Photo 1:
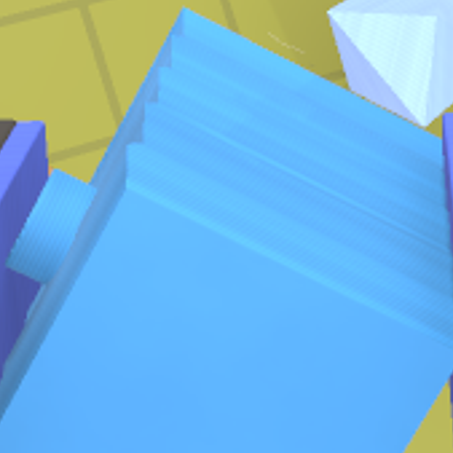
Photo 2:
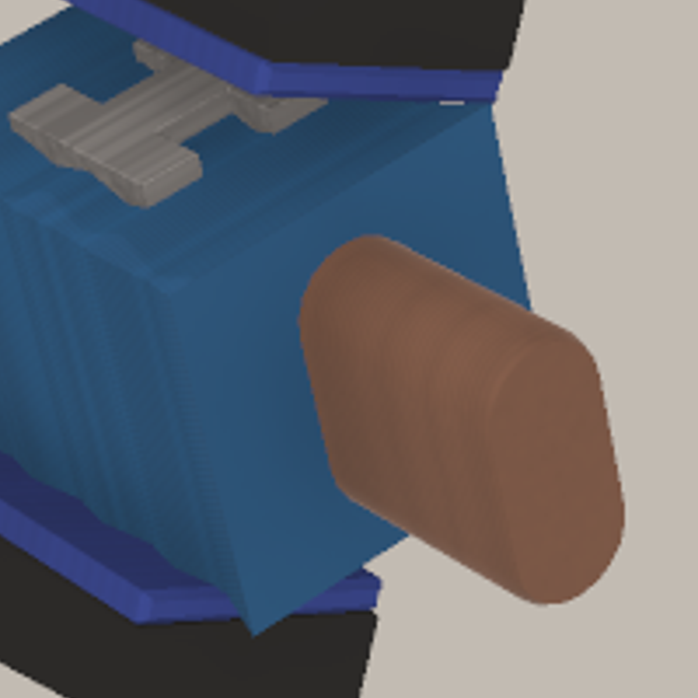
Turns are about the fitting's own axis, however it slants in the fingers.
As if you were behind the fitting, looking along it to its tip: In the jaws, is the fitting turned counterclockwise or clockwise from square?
Clockwise

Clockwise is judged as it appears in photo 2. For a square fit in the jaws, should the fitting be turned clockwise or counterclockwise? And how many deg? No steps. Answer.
30° clockwise
